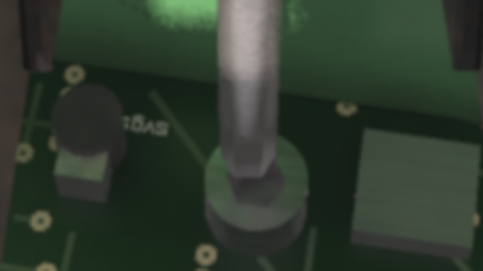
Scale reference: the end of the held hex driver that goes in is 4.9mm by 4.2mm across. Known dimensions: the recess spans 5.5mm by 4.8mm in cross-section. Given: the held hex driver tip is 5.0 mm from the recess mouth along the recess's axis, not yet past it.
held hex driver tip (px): (247, 155)
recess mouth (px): (256, 179)
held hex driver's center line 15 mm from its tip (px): (248, 82)
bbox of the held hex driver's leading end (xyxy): [221, 132, 273, 178]
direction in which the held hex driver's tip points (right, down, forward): [-0.01, 0.60, 0.80]
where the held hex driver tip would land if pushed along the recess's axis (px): (247, 177)
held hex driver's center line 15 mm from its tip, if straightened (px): (248, 82)
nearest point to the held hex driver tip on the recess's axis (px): (256, 158)
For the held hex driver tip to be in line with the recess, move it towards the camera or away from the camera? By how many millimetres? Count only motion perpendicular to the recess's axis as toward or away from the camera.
towards, 0.3 mm
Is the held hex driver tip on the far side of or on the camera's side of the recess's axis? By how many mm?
far side, 0.3 mm
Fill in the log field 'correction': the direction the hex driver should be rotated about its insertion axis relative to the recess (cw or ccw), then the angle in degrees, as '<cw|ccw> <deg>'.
cw 9
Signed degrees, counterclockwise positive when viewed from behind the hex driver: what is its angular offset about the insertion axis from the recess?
+9
